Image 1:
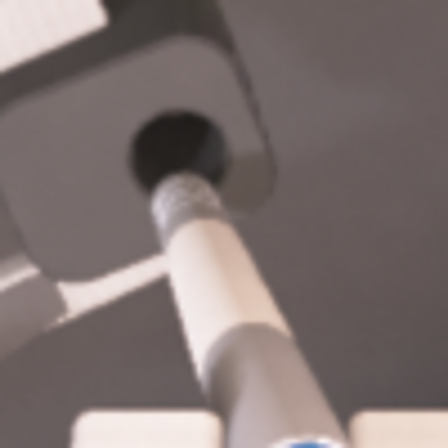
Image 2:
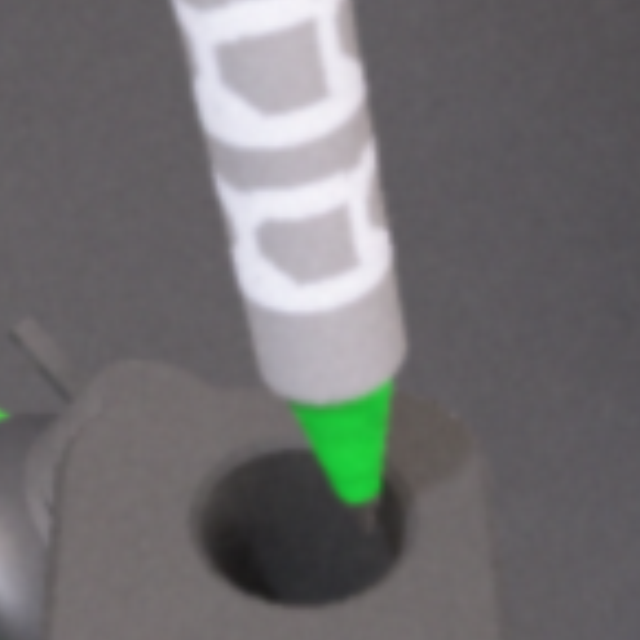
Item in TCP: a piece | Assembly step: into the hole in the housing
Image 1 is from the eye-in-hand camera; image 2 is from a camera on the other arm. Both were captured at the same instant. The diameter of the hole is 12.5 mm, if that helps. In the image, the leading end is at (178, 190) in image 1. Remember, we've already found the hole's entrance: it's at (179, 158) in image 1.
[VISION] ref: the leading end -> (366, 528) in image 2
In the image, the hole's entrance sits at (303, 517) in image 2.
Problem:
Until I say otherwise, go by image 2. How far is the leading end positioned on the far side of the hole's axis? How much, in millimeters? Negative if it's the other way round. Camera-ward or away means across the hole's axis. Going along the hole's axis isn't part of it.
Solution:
-2
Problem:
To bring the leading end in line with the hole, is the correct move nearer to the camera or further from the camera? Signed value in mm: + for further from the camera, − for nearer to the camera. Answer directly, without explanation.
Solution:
+2
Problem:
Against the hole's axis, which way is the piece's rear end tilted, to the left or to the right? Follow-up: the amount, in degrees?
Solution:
9° left
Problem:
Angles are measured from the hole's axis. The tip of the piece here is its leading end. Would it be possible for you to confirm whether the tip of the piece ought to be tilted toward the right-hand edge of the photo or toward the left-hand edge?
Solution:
It ought to be tilted toward the left-hand edge.
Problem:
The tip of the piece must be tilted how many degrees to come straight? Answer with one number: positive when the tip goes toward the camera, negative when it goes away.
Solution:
-4°
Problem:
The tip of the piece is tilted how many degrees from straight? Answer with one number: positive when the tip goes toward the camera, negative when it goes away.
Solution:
+4°
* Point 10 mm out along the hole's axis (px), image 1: (183, 181)
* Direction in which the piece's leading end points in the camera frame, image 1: [-0.13, -0.07, 0.99]
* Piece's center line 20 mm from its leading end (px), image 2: (313, 260)
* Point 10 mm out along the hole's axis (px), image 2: (303, 400)
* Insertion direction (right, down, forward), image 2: [0.01, 0.69, 0.73]
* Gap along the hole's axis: 1 mm
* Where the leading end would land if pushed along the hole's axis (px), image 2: (366, 538)
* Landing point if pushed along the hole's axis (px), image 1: (177, 187)
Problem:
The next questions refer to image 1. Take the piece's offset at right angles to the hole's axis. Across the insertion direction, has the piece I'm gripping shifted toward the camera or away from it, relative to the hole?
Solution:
It has shifted away from the camera.
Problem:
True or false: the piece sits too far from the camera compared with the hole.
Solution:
True
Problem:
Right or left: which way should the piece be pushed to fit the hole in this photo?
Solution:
It should be pushed to the right.
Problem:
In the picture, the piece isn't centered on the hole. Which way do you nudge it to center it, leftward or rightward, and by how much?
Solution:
Rightward, 1 mm
